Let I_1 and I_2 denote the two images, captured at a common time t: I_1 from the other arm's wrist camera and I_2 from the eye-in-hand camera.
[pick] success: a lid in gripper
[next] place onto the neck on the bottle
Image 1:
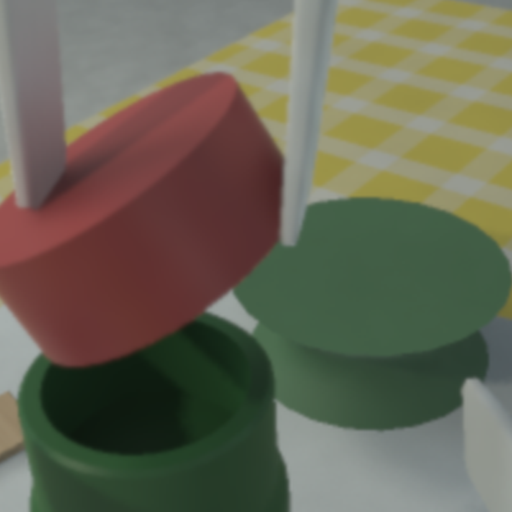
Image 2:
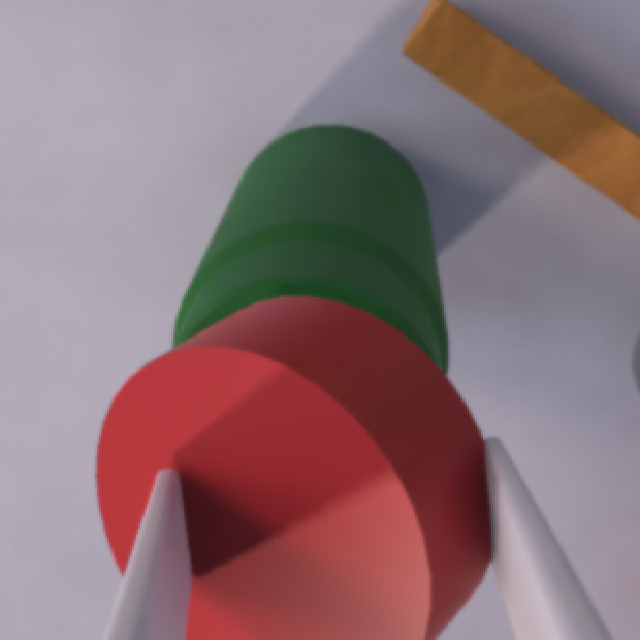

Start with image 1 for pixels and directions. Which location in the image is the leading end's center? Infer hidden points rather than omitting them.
(168, 259)
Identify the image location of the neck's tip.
(145, 379)
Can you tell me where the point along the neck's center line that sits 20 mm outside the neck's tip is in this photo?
(132, 282)
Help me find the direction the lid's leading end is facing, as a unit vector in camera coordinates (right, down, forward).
[0.53, 0.78, 0.33]
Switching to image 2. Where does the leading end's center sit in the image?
(330, 468)
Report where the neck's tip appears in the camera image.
(300, 414)
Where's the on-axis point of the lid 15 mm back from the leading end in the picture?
(268, 520)
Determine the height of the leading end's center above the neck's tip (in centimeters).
2.35 cm
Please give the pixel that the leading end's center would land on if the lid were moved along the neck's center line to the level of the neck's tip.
(336, 399)
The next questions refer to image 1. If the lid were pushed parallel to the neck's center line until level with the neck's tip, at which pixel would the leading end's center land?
(180, 374)
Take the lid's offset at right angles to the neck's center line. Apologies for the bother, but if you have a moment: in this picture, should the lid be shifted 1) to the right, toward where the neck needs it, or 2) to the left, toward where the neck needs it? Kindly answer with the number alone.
2
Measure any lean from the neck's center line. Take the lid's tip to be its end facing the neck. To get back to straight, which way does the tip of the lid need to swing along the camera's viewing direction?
Away from the camera
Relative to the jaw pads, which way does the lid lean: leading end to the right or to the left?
Right
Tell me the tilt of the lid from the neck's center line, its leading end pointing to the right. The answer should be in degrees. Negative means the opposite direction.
27
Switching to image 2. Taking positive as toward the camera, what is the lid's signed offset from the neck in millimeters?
+3.2 mm
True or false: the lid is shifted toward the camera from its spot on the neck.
True
